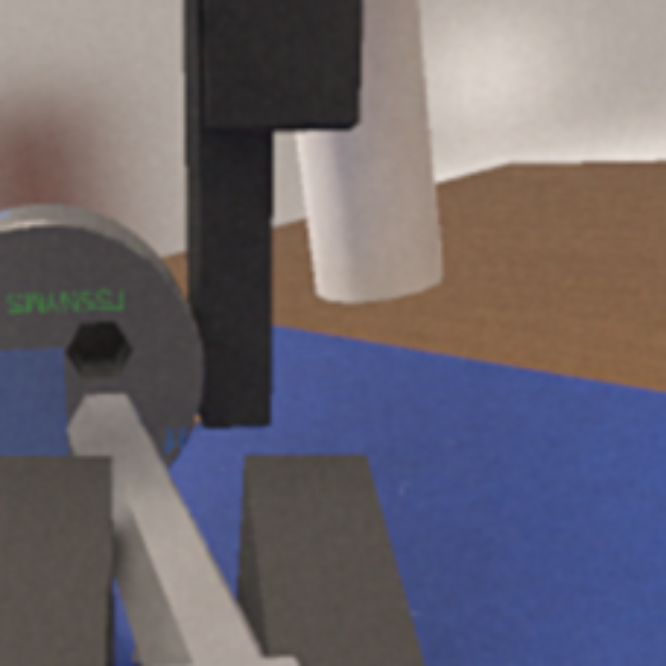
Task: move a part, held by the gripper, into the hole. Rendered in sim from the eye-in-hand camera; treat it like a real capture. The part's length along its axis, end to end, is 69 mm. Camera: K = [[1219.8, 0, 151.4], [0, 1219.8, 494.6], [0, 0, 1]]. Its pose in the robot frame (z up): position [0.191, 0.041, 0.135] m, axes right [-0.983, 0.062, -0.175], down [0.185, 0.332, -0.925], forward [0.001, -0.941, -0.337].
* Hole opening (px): [99, 351]
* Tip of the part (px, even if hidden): [105, 425]
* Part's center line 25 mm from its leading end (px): [139, 507]
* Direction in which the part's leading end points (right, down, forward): [-0.16, -0.36, 0.92]
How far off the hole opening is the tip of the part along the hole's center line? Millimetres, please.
Hard to tell from nearly end-on: about 19 to 37 mm. A side view would settle it.
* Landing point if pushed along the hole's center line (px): [97, 350]
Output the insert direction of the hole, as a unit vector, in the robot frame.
[0.00, -1.00, 0.03]
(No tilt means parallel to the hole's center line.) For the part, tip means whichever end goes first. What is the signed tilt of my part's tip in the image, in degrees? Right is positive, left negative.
-6°
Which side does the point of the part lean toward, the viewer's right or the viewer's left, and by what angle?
The viewer's left, 6°
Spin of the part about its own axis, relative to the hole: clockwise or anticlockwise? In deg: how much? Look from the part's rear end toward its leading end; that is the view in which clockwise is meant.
Clockwise, 1°
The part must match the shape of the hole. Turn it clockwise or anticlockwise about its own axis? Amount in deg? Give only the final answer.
Anticlockwise, 1°
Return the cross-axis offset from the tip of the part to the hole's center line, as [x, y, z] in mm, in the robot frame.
[-0.2, 0.0, -0.1]
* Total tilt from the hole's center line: 6°
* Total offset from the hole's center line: 0 mm
